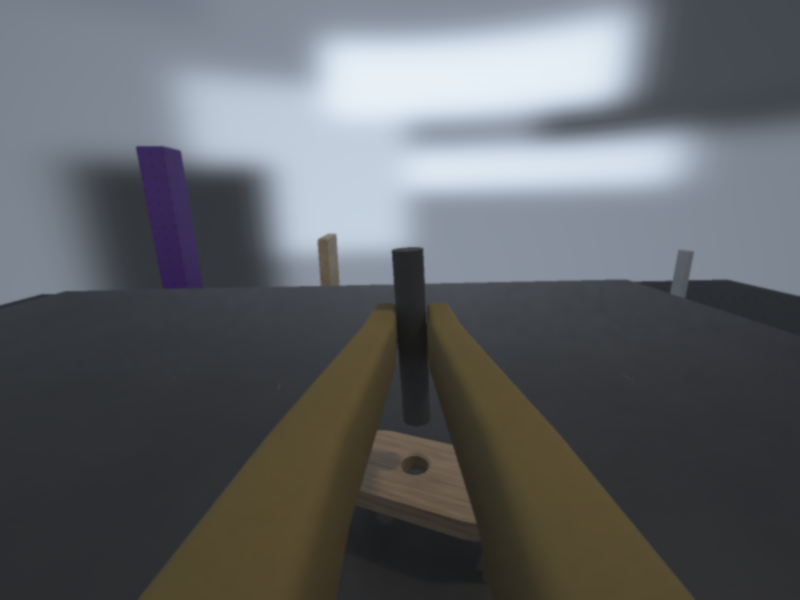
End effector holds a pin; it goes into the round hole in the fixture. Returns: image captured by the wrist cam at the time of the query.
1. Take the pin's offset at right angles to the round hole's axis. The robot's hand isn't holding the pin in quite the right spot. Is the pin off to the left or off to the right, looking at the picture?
It's off to the right.
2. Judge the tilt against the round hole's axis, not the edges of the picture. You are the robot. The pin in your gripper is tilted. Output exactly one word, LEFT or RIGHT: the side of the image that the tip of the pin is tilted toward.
RIGHT
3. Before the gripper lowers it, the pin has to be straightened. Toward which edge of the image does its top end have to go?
Right
